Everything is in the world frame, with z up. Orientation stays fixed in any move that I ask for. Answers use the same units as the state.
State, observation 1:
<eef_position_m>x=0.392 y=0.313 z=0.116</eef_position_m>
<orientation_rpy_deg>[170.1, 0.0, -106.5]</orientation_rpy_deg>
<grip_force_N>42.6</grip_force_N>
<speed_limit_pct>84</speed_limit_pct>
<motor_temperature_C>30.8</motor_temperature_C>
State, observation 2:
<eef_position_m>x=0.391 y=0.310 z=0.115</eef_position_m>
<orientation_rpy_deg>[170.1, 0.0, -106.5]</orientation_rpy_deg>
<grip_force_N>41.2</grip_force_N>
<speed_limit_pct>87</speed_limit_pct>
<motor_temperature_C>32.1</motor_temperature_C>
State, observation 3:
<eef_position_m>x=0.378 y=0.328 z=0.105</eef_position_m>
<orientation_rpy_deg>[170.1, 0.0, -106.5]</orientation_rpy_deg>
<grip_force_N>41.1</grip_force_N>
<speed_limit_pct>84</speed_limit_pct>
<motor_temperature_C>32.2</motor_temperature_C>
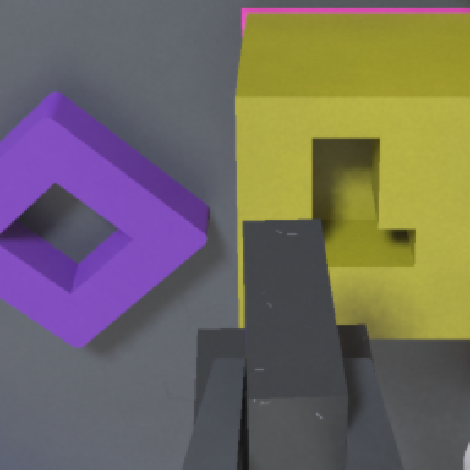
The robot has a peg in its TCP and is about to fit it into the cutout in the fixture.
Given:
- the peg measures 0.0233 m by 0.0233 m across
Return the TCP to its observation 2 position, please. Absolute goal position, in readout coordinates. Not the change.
x=0.391 y=0.310 z=0.115
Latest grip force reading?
41.1 N
